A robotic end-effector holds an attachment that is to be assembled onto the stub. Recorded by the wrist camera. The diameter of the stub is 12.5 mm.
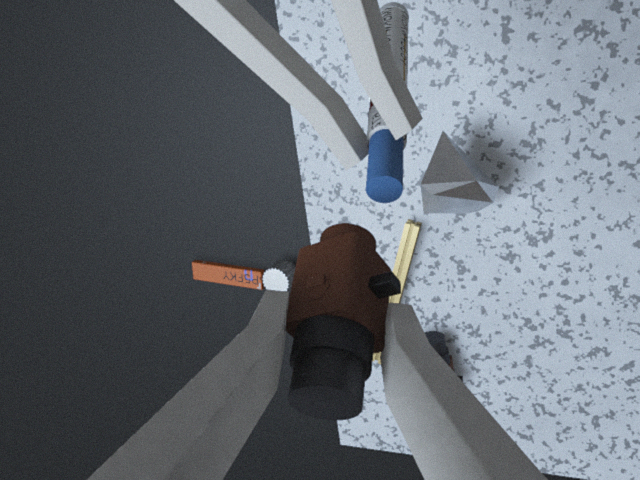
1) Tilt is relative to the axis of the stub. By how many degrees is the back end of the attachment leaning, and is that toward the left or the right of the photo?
2°, toward the left.
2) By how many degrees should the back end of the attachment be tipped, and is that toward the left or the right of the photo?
2°, toward the right.
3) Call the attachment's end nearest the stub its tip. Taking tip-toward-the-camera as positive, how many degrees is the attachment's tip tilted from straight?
2 degrees
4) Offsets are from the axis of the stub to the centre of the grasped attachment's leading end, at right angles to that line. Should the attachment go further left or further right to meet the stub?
right
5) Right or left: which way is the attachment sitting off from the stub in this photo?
left
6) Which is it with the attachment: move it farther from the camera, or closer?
Move it closer to the camera, 7.2 mm.
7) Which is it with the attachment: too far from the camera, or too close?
Too far from the camera, 7.2 mm.
